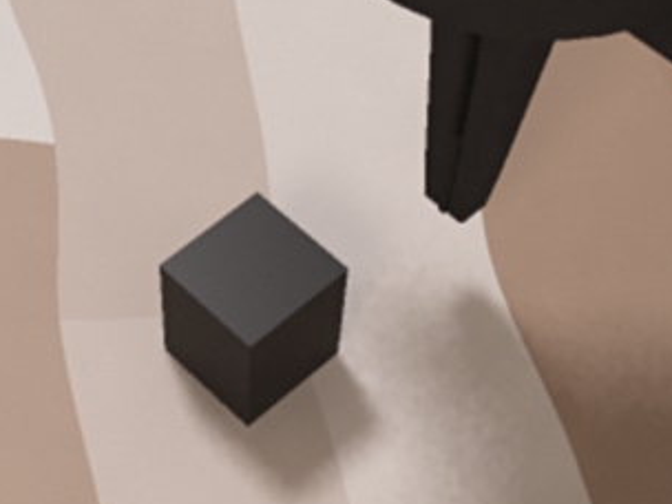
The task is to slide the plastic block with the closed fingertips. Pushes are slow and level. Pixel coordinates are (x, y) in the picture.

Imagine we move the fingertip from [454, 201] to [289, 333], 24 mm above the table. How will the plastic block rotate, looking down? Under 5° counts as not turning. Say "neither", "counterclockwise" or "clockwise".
clockwise
